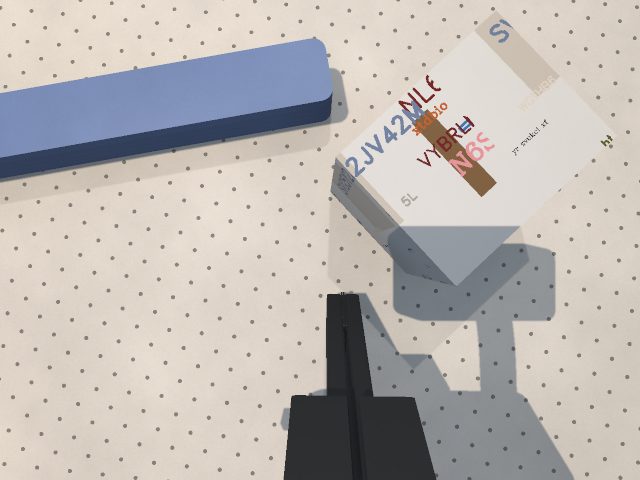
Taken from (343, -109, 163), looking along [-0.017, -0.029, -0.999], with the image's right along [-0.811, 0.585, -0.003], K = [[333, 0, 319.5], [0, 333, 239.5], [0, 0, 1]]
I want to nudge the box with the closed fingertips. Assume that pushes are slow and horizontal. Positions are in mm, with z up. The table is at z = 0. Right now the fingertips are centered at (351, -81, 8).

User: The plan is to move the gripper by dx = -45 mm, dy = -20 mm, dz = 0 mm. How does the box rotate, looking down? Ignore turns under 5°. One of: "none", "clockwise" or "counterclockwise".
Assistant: none

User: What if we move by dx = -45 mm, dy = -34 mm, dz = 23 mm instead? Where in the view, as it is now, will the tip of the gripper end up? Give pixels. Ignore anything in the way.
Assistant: (386, 182)

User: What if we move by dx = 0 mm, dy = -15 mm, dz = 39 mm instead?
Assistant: (323, 295)
